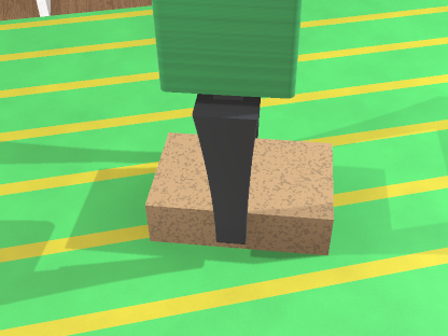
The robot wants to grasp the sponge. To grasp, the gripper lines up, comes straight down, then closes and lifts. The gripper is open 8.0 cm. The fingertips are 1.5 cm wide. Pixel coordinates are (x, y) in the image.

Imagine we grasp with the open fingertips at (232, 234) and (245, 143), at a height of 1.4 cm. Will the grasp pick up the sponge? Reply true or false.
true
